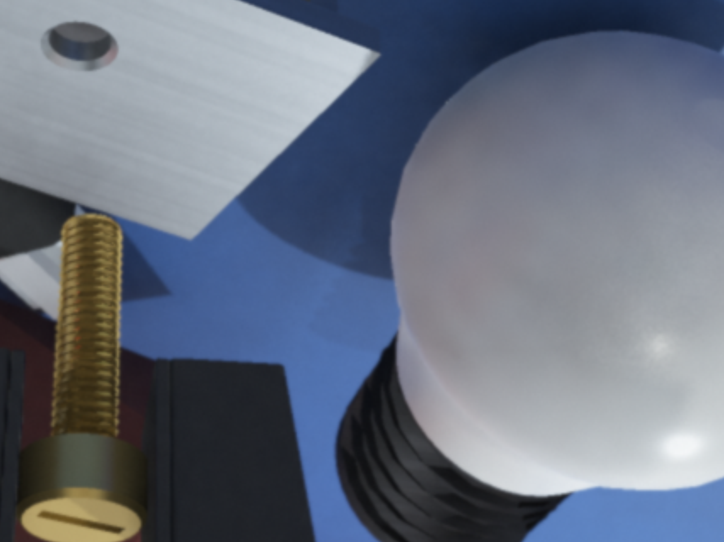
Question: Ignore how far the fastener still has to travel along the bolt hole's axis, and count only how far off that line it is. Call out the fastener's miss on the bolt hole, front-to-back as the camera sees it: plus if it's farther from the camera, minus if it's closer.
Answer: +1.0 mm
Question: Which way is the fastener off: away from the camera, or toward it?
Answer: away
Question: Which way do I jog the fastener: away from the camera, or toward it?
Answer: toward
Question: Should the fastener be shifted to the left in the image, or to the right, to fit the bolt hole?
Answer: It should be shifted to the left.
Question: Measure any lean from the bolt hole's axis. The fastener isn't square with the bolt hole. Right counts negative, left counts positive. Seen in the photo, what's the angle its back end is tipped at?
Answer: -3°
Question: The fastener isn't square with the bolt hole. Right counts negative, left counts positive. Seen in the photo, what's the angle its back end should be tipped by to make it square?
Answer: 3°
